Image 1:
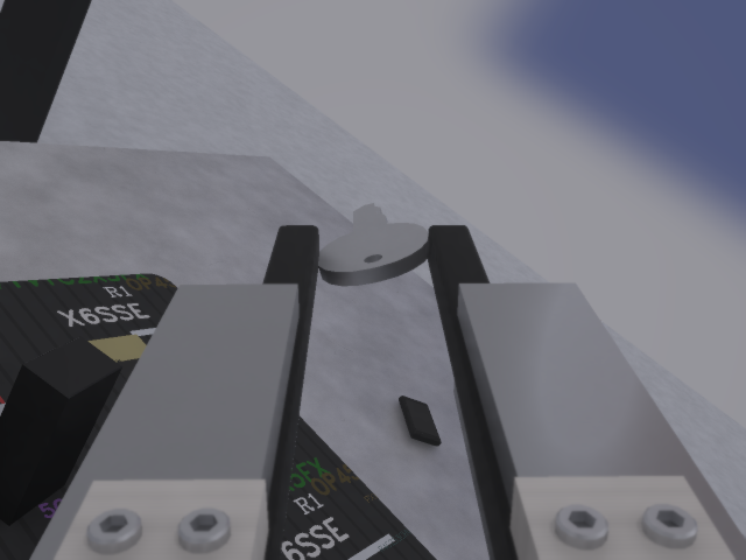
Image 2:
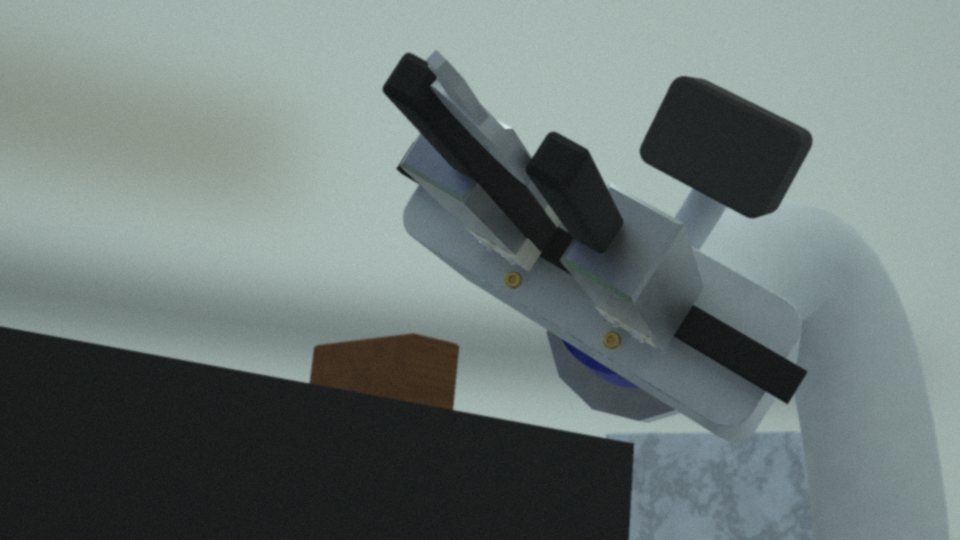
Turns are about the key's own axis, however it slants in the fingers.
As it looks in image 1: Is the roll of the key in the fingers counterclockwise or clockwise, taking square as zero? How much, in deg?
Counterclockwise, 13°
